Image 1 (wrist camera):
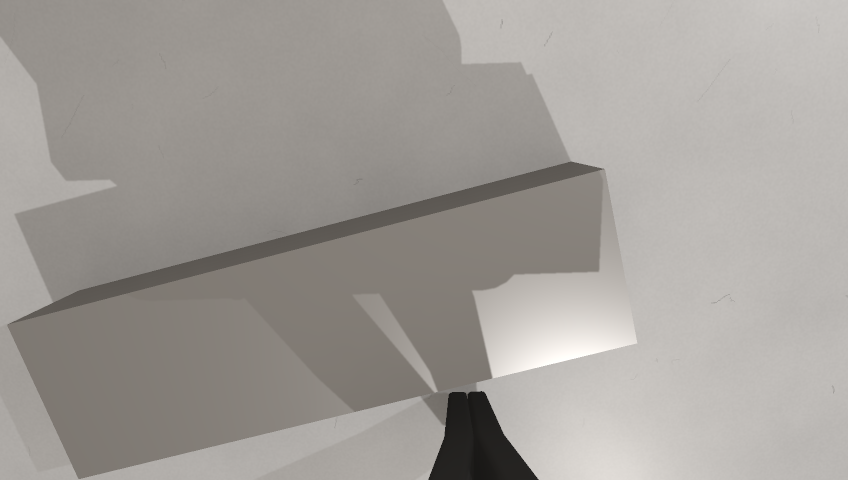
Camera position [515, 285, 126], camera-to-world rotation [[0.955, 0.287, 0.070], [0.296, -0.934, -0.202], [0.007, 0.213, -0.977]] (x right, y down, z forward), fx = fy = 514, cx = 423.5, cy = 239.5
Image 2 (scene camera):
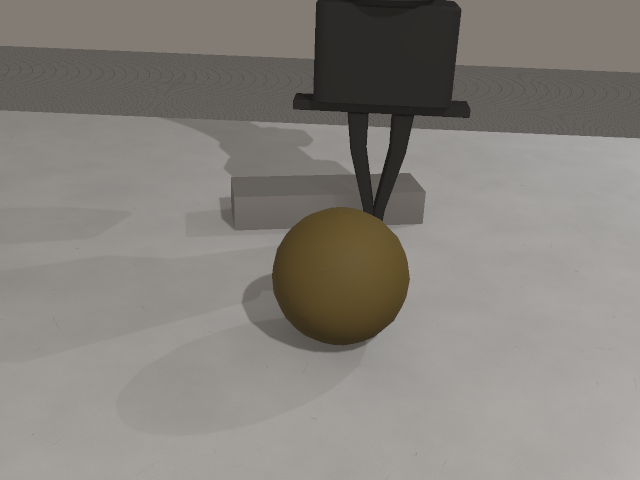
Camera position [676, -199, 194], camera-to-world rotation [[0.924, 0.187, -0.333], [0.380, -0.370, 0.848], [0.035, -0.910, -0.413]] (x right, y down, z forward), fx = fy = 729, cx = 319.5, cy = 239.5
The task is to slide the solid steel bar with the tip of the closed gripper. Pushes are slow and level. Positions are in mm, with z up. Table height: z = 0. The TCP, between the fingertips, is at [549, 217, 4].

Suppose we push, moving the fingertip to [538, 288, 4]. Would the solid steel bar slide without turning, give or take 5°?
No.
